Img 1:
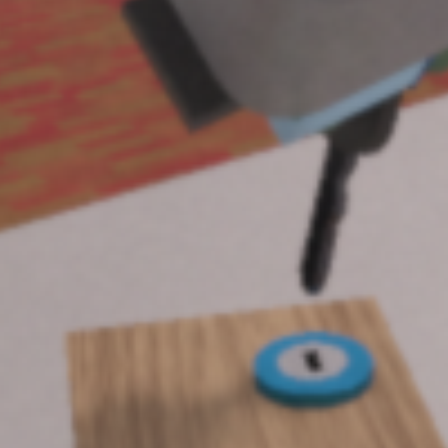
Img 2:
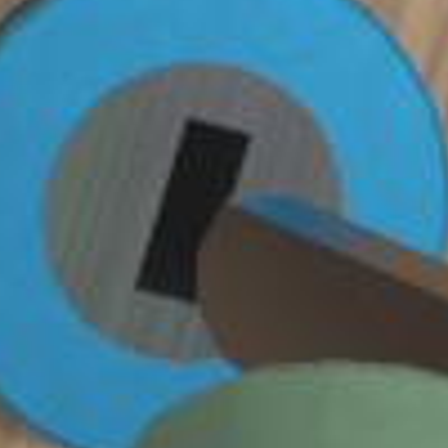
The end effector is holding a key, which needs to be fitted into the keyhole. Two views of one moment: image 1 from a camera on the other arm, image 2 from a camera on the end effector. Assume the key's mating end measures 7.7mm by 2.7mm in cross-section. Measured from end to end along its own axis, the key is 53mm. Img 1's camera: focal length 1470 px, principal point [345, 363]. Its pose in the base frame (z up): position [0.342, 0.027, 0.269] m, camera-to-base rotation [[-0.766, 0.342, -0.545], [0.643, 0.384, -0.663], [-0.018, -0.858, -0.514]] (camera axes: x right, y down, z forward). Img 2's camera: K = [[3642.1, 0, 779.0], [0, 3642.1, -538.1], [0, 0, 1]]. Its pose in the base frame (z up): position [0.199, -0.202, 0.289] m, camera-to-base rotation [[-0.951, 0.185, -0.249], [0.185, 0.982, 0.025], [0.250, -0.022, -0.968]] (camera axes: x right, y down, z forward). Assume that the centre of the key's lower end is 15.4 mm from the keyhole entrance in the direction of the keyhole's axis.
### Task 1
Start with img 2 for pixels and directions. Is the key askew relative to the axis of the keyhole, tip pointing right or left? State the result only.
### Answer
Left

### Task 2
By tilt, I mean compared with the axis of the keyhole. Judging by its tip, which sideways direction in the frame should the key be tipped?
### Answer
Right

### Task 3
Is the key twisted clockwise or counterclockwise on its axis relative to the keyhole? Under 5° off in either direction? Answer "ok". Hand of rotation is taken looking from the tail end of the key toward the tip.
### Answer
Counterclockwise

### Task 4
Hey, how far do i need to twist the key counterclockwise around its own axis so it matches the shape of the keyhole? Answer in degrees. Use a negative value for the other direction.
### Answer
-17.2
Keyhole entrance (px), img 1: [312, 361]
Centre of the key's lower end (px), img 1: [310, 292]
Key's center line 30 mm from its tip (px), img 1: [345, 142]
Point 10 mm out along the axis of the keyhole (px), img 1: [311, 316]
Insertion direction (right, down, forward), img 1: [0.02, 0.86, 0.51]
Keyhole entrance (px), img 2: [193, 211]
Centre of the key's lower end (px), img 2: [228, 278]
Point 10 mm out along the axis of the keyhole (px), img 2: [215, 252]
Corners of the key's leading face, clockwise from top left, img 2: [197, 253], [259, 247], [259, 302], [196, 309]
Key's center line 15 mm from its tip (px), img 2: [374, 350]
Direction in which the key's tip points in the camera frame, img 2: [-0.50, 0.01, 0.87]
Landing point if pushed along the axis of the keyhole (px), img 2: [193, 212]
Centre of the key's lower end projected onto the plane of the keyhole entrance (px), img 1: [312, 361]

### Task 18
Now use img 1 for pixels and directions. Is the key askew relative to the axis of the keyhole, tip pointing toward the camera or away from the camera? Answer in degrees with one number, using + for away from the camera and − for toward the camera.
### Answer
-6.8

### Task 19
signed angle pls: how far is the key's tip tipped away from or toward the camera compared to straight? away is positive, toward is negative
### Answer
-6.8°
